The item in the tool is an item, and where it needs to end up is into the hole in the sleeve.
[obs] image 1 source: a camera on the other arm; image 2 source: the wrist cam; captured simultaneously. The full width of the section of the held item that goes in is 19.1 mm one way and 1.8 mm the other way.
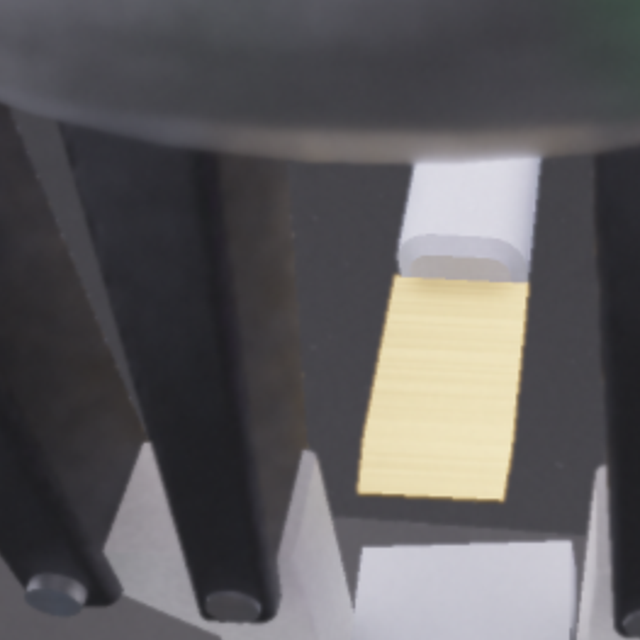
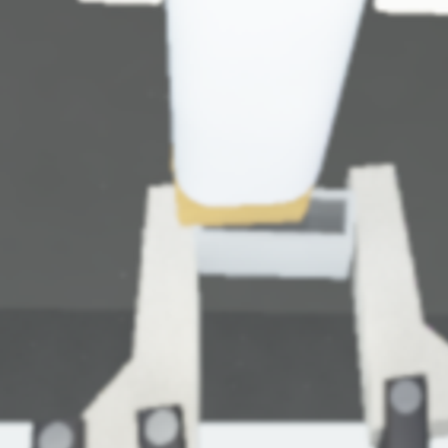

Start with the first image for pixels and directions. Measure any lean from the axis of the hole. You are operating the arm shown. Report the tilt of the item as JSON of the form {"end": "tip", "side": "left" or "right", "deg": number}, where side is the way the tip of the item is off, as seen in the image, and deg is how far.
{"end": "tip", "side": "left", "deg": 2}
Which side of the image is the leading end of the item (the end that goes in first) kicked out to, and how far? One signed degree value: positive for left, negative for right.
2°
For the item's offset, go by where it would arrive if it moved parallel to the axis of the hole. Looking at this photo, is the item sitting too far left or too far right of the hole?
It's sitting too far left.
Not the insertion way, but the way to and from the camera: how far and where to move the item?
1.9 mm farther from the camera
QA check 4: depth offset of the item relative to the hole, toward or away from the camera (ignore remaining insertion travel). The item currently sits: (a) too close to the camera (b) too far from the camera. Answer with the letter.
a
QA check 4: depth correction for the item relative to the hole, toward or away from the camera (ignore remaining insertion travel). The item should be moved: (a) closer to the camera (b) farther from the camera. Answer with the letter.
b
